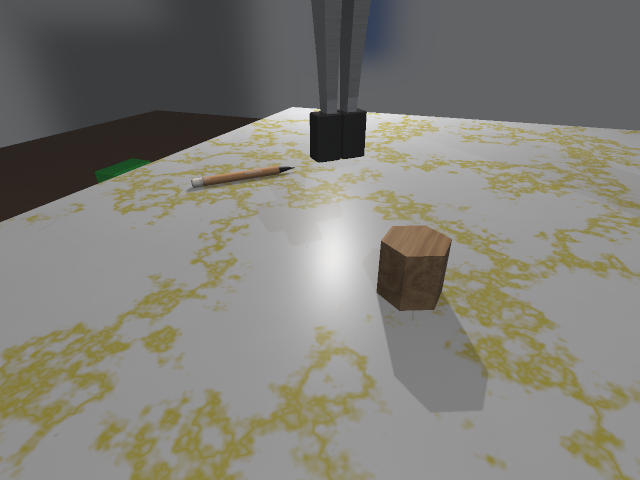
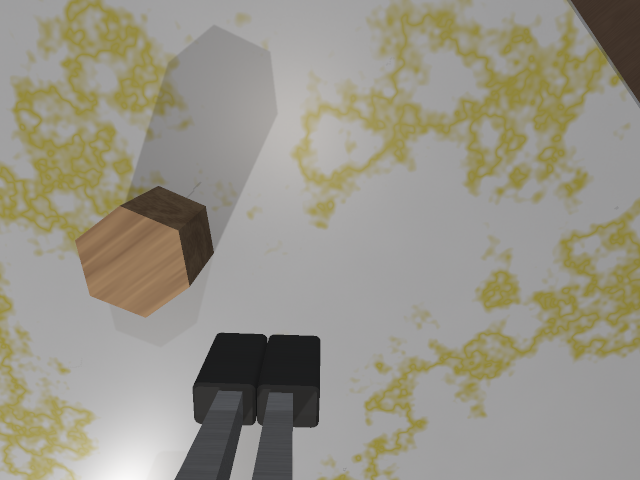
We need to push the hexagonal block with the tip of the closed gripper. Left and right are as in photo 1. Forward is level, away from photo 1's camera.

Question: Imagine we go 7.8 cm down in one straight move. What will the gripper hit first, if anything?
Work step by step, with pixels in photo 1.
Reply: Path of the gripper's tip: (337, 157) to (334, 302)
Height above the table: 8.8 cm to 1.0 cm
Nothing is in the way.
Answer: Nothing
